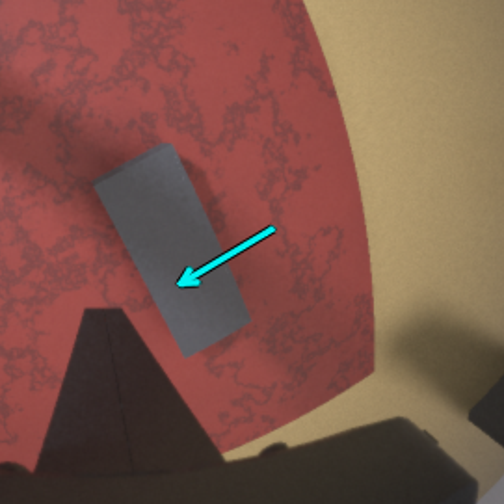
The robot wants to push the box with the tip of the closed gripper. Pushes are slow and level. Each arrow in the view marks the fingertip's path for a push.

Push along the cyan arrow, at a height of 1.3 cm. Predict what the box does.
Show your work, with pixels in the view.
The push goes from [272, 229] to [180, 283].
In the view, it goes mostly left.
The center of mass is at [176, 254].
The push's line passes below the center of mass.
Pushing left, below the center of mass, turns it clockwise.
Answer: It slides, and turns clockwise by about 30° (seen from above).
